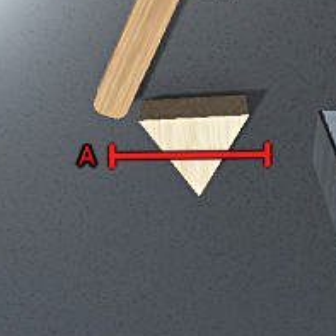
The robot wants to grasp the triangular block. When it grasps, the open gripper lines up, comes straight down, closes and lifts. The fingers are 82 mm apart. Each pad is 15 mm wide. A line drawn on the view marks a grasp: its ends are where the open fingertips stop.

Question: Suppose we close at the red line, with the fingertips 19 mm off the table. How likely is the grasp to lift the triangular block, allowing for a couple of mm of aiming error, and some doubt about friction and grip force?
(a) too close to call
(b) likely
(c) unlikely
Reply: c
